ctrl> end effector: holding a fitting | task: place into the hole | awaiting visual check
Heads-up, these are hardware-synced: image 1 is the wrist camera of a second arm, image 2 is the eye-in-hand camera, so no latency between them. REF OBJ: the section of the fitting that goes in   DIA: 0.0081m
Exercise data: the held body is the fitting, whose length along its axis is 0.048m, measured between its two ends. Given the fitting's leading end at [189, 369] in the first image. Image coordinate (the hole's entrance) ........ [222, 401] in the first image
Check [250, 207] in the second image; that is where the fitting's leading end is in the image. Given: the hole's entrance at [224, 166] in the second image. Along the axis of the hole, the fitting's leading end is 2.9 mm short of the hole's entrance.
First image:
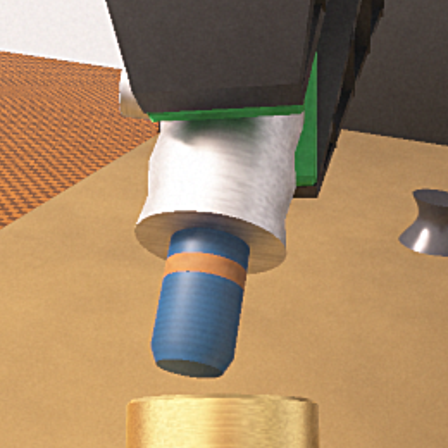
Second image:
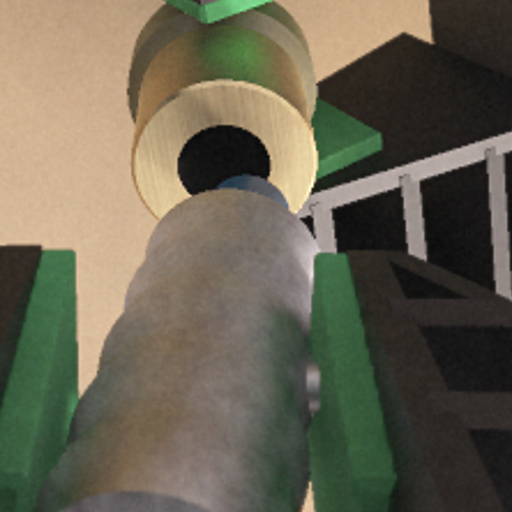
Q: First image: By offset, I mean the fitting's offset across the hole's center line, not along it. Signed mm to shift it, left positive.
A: -3 mm

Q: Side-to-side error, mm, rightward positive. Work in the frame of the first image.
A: -3 mm

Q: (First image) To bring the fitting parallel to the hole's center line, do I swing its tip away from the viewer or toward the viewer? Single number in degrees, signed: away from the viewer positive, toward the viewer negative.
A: +7.2

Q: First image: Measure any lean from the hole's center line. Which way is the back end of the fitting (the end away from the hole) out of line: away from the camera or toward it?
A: Away from the camera

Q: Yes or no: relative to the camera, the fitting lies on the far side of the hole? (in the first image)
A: No

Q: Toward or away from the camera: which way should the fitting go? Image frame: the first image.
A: Away from the camera
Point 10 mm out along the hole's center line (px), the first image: [222, 300]
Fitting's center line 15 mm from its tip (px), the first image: [213, 226]
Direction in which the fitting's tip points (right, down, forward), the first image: [-0.15, 0.93, -0.34]
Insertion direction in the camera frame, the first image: [0.00, 0.97, -0.22]
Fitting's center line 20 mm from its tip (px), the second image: [222, 319]
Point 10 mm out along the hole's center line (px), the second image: [225, 224]
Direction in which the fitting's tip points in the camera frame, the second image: [0.14, -0.23, 0.96]
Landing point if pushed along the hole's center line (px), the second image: [248, 191]
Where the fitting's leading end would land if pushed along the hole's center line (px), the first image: [189, 400]

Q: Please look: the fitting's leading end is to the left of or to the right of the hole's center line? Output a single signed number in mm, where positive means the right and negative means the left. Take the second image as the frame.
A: +2

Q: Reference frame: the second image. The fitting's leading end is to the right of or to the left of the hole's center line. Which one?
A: Right

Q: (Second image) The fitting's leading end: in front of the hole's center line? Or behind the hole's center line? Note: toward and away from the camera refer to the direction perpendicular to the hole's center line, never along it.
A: Behind

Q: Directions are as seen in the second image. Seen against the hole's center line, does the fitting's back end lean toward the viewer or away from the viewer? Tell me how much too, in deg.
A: Toward, 7.8°

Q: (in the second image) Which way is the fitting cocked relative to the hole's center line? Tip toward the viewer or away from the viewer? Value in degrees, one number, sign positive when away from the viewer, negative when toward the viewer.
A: +7.8
